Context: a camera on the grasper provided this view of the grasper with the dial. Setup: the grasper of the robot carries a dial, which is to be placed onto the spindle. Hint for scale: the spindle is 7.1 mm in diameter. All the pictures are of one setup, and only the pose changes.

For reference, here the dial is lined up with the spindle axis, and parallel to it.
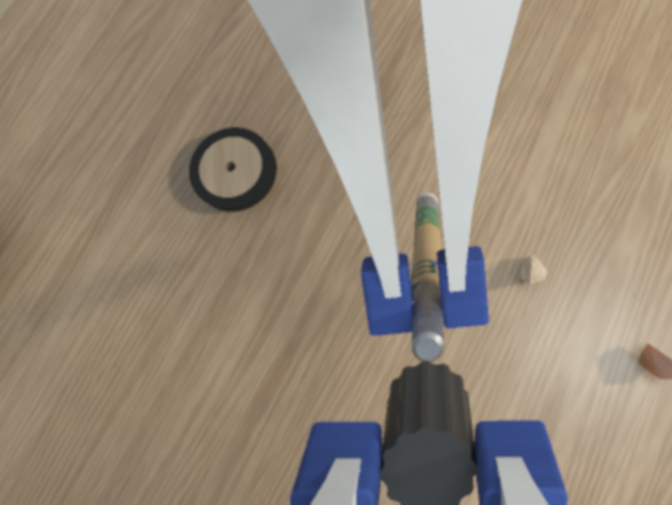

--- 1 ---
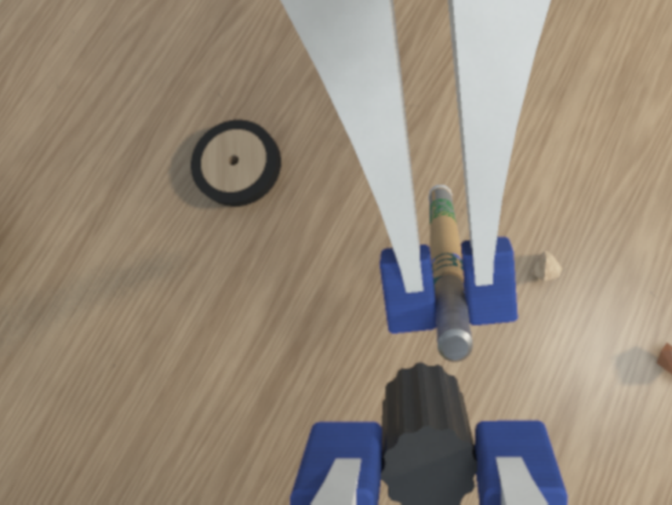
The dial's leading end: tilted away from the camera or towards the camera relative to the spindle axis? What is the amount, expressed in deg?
Away, 1°
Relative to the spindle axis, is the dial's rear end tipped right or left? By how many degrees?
Right, 3°
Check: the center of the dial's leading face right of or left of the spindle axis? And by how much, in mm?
Left, 6.6 mm
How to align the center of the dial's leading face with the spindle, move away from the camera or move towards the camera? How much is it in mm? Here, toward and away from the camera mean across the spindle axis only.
Towards, 5.8 mm
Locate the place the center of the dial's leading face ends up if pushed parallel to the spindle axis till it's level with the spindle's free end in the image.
(423, 376)

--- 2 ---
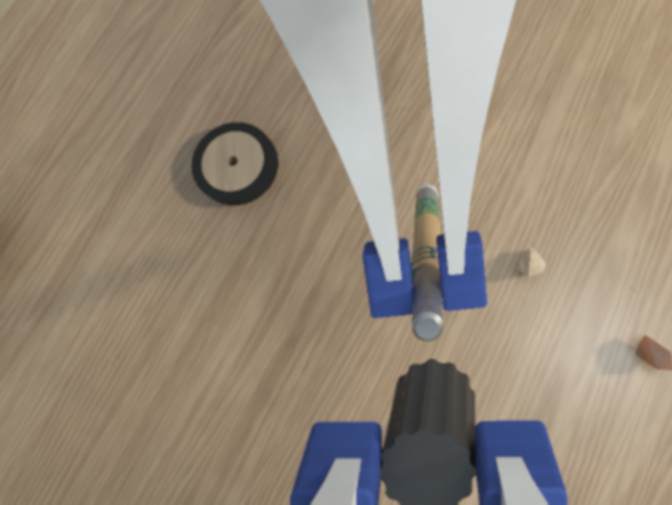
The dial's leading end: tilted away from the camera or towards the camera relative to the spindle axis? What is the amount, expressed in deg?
Towards, 2°
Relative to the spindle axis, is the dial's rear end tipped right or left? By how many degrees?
Left, 4°
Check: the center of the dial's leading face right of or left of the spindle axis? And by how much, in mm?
Right, 1.2 mm
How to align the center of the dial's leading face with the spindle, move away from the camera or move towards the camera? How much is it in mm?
Towards, 2.1 mm
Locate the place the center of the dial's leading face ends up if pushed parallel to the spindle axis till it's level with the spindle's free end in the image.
(433, 337)
